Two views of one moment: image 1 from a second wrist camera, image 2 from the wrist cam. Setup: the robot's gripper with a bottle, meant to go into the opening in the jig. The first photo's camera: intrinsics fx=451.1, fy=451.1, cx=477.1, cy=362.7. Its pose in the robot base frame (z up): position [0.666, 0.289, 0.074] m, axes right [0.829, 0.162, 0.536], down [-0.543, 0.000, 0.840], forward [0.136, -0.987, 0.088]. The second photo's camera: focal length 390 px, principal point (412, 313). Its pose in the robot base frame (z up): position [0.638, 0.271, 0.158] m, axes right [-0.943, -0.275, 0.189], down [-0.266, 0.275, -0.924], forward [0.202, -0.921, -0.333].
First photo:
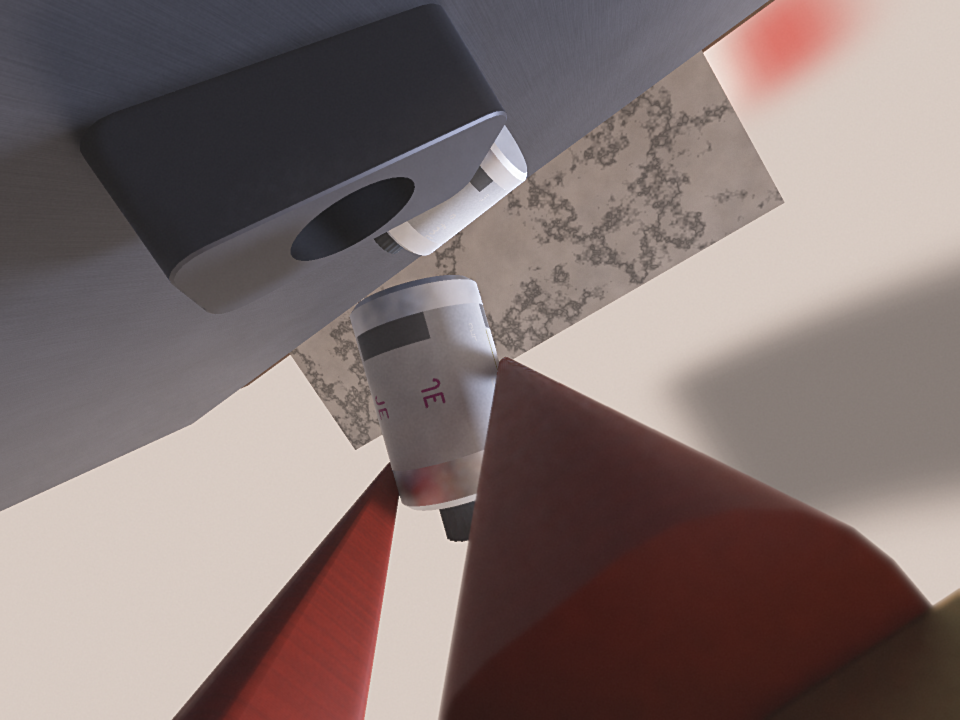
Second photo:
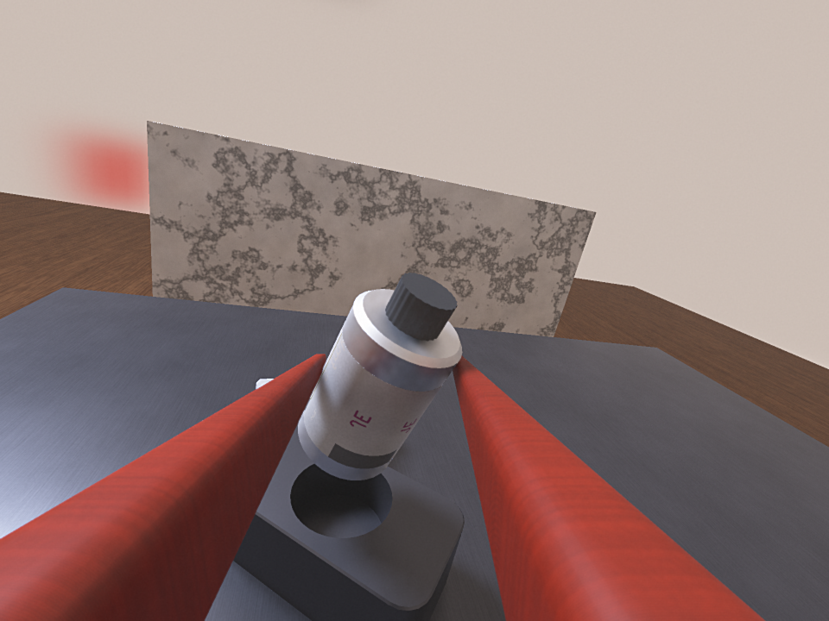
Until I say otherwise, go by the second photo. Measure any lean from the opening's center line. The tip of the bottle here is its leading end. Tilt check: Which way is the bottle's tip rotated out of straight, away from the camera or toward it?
The tip is rotated 10° away from the camera.
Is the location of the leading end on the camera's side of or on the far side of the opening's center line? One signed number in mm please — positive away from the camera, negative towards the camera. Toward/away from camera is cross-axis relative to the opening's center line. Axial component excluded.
0.5
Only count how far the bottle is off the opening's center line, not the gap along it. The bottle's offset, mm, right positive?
-2.4 mm
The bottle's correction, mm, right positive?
2.4 mm
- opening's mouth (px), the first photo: (355, 221)
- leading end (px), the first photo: (412, 295)
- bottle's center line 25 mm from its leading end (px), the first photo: (435, 376)
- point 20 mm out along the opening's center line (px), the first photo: (393, 280)
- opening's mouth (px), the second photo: (342, 493)
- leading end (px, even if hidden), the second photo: (345, 438)
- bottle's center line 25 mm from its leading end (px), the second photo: (371, 393)
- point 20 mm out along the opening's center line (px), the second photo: (349, 453)
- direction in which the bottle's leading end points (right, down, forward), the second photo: [-0.44, 0.78, 0.45]
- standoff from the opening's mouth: 26.7 mm
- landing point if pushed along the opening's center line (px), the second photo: (337, 491)
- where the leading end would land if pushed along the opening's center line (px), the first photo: (362, 217)
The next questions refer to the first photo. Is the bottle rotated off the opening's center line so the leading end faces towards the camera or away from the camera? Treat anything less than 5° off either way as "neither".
away
